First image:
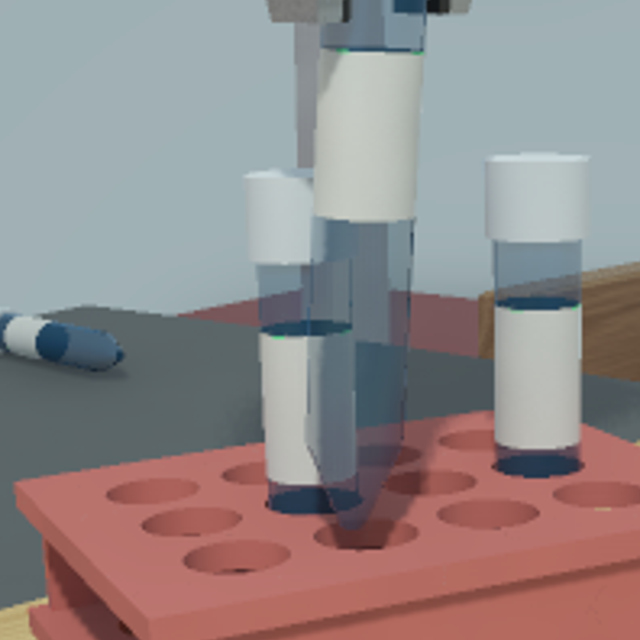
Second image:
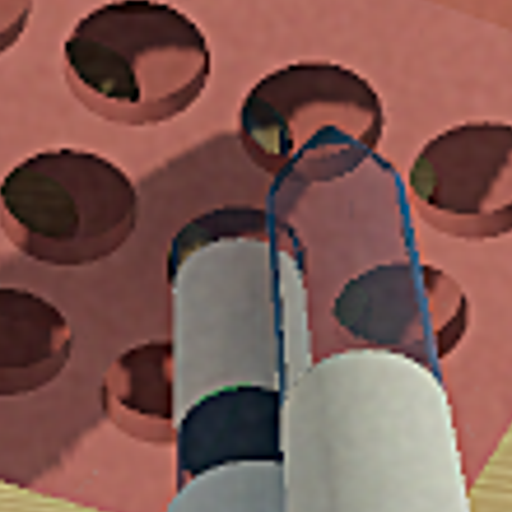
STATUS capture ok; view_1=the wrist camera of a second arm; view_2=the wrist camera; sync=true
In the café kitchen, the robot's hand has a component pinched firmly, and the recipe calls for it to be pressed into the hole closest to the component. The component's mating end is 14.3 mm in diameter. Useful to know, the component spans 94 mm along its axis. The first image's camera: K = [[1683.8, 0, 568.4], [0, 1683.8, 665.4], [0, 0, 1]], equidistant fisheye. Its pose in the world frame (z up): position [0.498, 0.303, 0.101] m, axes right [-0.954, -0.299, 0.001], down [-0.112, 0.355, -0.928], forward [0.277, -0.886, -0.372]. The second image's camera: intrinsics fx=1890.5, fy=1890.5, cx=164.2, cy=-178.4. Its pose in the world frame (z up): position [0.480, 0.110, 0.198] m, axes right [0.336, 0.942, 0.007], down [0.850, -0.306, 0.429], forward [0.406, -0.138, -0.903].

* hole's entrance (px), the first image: (366, 534)
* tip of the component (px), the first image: (352, 525)
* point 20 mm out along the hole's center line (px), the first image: (361, 402)
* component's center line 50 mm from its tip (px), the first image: (365, 187)
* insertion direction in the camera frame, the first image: [0.00, 0.93, 0.37]
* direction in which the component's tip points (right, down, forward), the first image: [-0.07, 0.91, 0.40]
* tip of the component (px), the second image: (328, 140)
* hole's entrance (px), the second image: (310, 123)
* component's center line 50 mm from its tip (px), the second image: (368, 449)
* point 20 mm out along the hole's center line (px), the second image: (326, 239)
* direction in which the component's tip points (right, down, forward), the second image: [0.01, -0.36, 0.93]
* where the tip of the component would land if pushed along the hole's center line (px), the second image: (327, 131)
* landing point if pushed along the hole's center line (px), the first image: (352, 535)
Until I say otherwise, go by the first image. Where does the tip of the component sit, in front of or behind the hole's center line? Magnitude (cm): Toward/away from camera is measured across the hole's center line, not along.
in front, 0.1 cm
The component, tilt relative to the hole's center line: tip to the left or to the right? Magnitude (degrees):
left, 4°
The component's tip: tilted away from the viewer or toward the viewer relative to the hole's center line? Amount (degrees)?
away, 2°
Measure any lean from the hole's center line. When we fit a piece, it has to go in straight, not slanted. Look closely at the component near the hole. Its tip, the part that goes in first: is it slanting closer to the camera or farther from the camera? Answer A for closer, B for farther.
B
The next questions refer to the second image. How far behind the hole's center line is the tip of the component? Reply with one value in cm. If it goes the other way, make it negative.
+0.1
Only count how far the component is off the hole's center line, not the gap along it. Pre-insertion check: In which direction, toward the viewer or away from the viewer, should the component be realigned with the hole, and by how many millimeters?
Toward the viewer, 1 mm
